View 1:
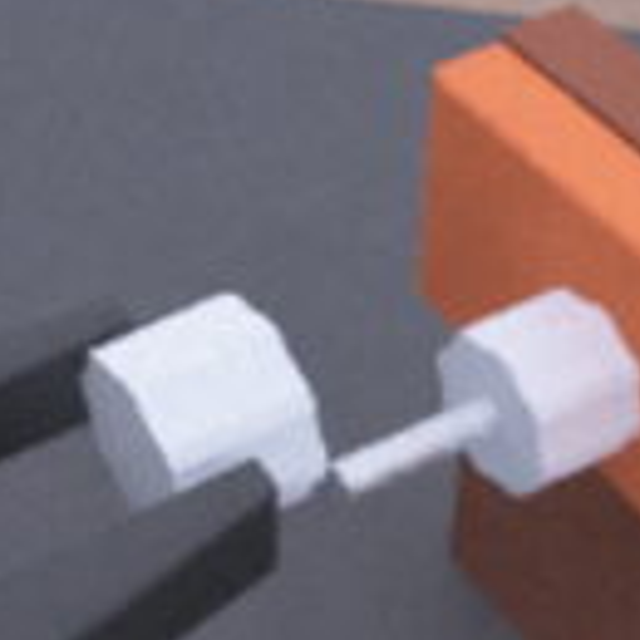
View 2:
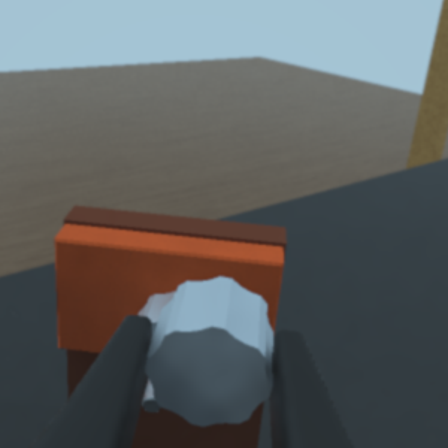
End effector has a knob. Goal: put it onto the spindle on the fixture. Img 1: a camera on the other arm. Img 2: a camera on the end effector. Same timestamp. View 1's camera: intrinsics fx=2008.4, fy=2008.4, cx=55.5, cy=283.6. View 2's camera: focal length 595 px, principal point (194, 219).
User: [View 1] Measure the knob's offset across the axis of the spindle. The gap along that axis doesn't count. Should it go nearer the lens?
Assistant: No
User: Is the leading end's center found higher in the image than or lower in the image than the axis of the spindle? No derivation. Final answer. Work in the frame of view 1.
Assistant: higher
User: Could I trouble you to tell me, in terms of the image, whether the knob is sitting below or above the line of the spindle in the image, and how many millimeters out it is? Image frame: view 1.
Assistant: Above, 14 mm
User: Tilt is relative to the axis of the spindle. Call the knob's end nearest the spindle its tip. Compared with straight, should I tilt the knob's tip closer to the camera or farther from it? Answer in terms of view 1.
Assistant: Farther from the camera.
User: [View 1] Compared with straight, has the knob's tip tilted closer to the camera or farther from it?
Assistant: Closer to the camera.
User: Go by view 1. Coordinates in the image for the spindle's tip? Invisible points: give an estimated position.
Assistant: (336, 484)
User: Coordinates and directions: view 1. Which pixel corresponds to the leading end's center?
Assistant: (269, 392)
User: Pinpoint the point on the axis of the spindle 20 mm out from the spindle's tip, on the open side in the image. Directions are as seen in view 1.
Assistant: (211, 541)
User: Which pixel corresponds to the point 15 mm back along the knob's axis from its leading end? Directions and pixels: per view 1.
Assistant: (154, 445)
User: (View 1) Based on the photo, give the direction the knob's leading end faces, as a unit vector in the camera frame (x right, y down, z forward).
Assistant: [0.89, -0.38, 0.26]
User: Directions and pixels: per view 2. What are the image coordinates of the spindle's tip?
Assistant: (151, 405)
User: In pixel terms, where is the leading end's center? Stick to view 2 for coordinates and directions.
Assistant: (216, 324)
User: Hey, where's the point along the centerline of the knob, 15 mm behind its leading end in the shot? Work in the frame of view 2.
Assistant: (209, 369)
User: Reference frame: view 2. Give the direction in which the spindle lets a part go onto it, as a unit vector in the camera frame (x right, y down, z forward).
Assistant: [0.11, -0.39, 0.91]
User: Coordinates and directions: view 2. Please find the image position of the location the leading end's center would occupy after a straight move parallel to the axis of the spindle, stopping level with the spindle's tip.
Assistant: (223, 276)
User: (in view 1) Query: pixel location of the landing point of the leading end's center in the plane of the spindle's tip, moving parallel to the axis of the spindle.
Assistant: (425, 324)
